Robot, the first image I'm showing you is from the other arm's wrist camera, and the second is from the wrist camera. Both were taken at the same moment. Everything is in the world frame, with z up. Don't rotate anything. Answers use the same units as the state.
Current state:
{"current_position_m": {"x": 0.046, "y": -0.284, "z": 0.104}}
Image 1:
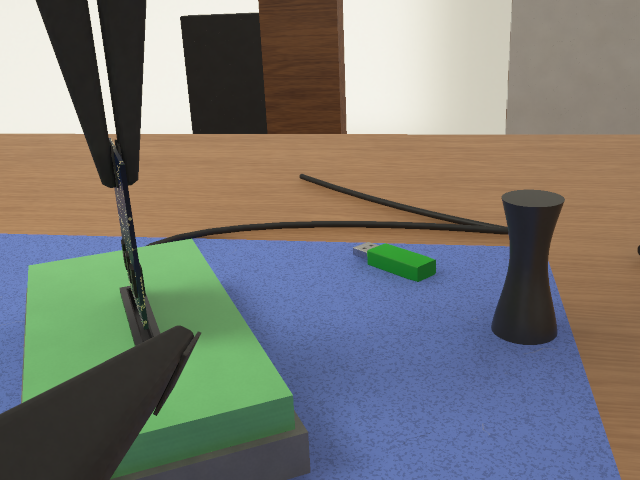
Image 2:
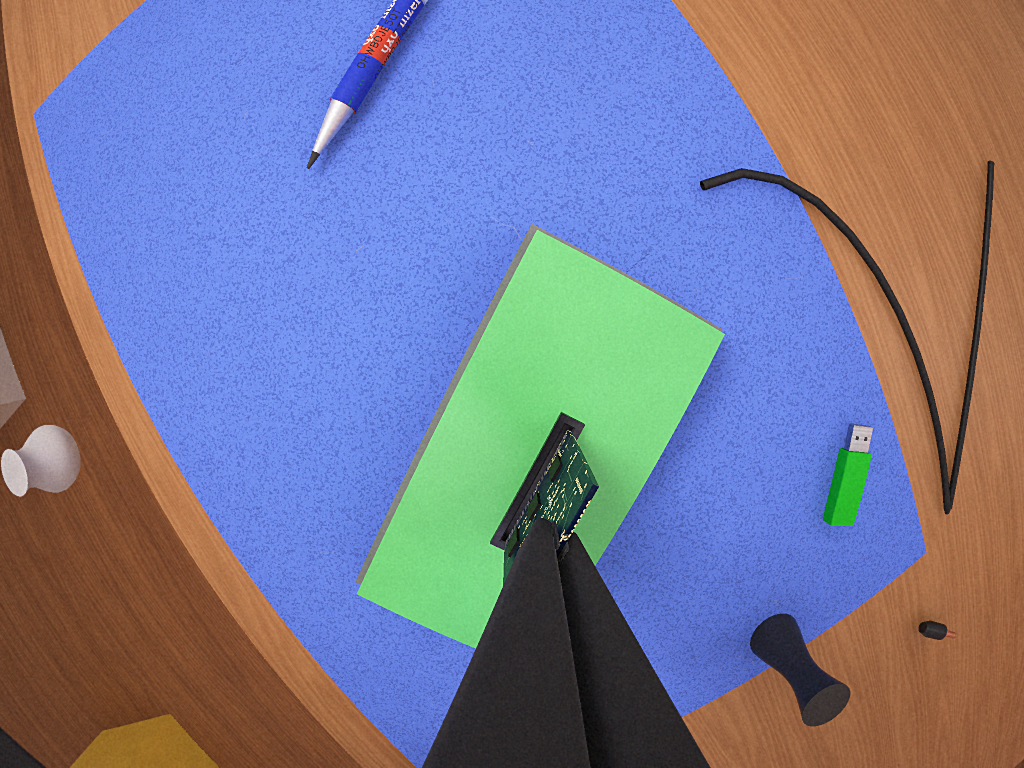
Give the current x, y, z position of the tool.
{"x": 0.046, "y": -0.284, "z": 0.104}
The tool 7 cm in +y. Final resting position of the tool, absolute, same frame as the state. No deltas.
{"x": 0.046, "y": -0.214, "z": 0.104}
